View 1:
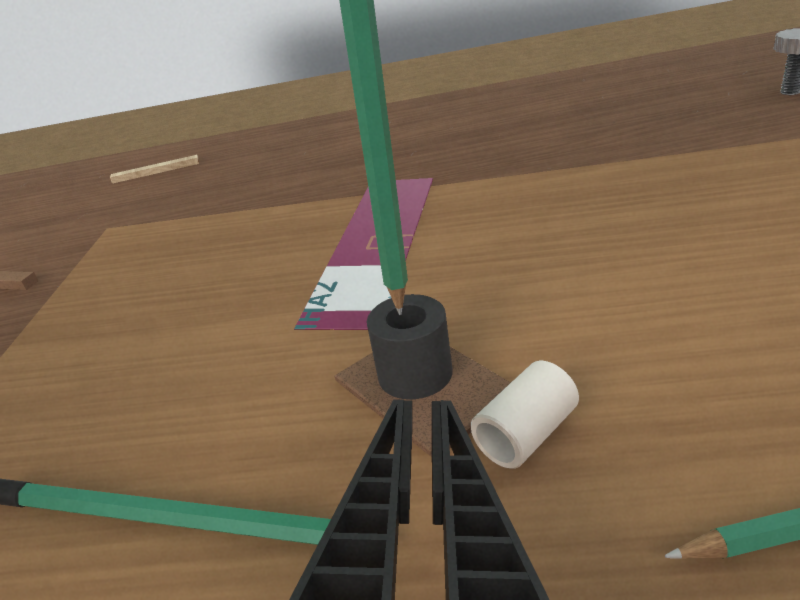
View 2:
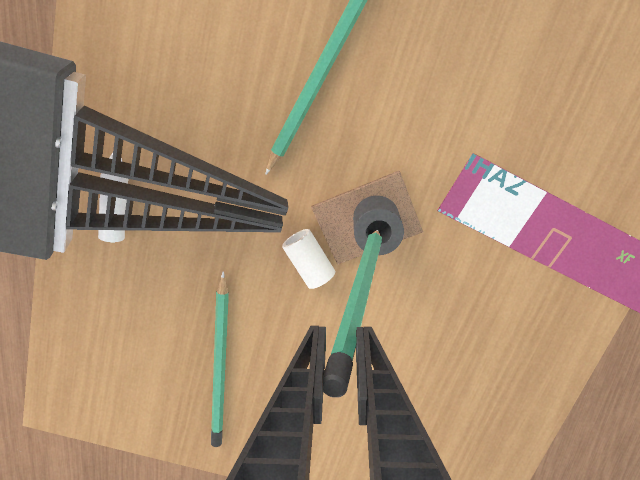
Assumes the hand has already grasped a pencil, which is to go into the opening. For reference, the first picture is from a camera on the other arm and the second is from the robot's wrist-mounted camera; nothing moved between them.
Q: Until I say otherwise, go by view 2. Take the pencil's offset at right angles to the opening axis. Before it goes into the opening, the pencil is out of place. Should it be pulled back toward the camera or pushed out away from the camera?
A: Pushed out

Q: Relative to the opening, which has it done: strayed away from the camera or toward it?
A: toward

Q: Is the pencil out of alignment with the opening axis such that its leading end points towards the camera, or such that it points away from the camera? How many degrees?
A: away, 2 degrees

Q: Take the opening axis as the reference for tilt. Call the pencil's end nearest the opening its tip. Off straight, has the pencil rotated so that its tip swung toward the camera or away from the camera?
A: Away from the camera
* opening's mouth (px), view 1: [405, 315]
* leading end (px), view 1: [400, 314]
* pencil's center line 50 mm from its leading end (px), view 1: [383, 192]
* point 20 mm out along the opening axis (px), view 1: [397, 267]
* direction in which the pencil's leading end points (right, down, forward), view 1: [0.11, 0.74, 0.66]
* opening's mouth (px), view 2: [378, 232]
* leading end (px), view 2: [377, 230]
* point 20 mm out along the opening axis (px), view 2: [381, 245]
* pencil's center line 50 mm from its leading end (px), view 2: [367, 265]
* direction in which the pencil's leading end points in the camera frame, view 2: [0.20, -0.35, 0.92]
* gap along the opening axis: 2 mm
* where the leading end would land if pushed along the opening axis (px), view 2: [377, 229]
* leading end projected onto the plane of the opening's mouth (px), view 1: [401, 319]
